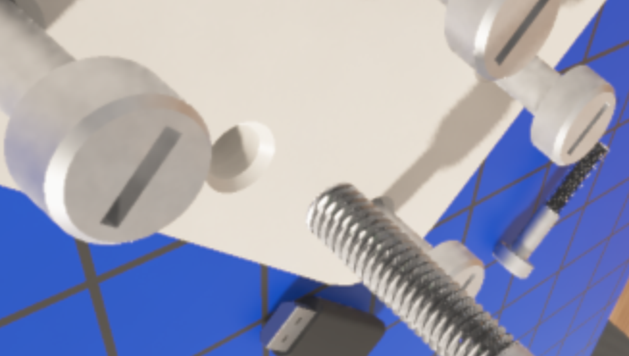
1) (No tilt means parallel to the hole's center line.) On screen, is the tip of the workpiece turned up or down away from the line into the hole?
up
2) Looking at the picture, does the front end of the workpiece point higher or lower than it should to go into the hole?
higher
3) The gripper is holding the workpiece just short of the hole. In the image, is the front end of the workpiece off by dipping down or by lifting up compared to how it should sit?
up
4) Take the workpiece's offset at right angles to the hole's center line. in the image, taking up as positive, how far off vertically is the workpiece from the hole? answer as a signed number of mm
+3 mm
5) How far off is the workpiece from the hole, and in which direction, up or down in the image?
3 mm up
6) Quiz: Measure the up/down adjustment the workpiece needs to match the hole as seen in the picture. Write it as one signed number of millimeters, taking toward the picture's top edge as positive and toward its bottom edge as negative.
-3 mm
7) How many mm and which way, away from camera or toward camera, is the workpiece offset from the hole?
7 mm toward the camera.
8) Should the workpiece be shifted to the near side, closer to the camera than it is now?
No
